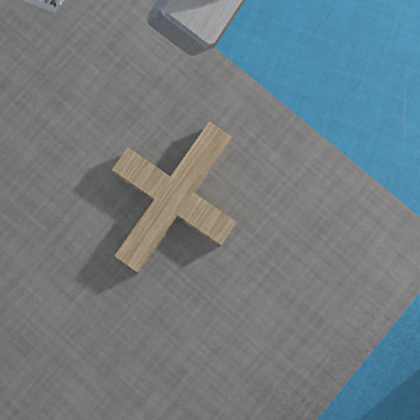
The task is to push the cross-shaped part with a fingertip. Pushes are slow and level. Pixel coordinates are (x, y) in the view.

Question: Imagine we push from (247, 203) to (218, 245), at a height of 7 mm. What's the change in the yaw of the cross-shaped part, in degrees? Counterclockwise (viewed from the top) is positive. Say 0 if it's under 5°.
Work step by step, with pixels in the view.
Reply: In the view, it goes mostly down.
The center of mass is at (174, 197).
The push's line passes right of the center of mass.
Pushing down, right of the center of mass, turns it clockwise.
Answer: -26
